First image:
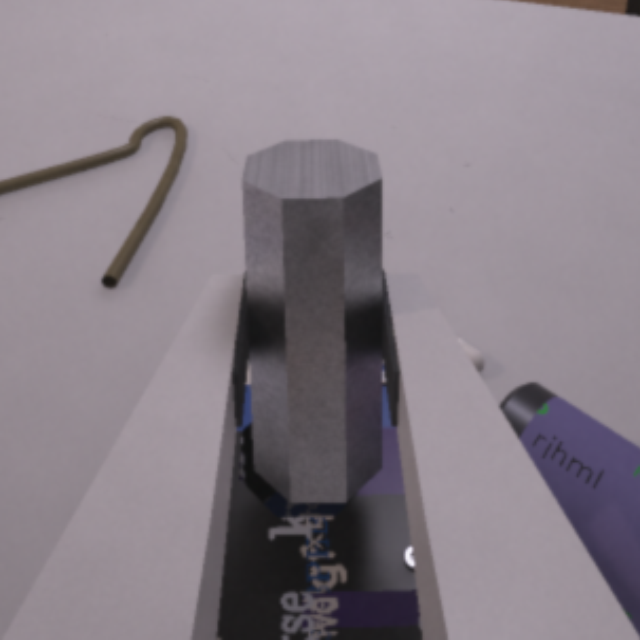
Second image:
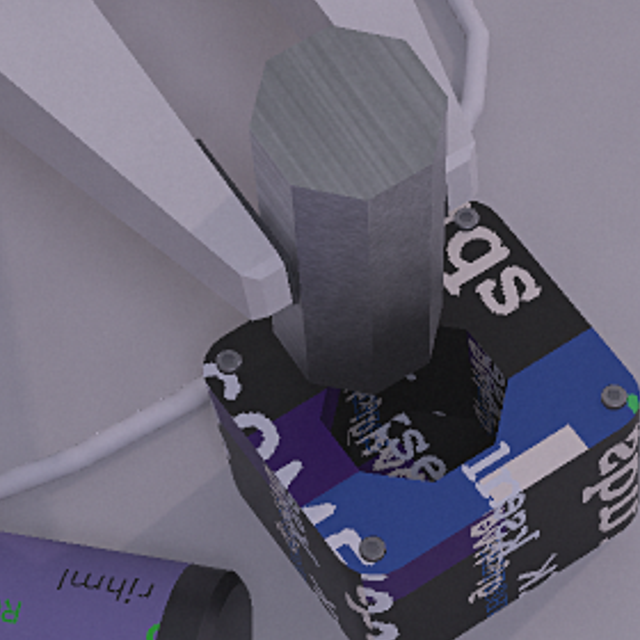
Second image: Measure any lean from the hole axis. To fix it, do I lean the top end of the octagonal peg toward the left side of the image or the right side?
Left side

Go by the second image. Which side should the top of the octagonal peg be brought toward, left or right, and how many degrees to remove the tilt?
Left, 3.4°

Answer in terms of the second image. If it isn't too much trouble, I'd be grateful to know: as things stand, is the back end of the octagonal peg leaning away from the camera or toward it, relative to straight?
Toward

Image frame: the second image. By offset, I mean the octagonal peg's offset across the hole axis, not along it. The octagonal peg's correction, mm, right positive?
7 mm

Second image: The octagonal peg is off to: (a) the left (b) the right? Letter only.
a

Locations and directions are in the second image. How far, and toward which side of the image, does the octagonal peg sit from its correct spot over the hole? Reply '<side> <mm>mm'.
left 7mm

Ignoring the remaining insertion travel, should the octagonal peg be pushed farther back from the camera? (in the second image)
No.

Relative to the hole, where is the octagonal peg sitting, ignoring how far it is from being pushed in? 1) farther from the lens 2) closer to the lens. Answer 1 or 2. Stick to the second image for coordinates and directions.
1

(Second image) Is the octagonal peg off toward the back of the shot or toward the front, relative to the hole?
Toward the back
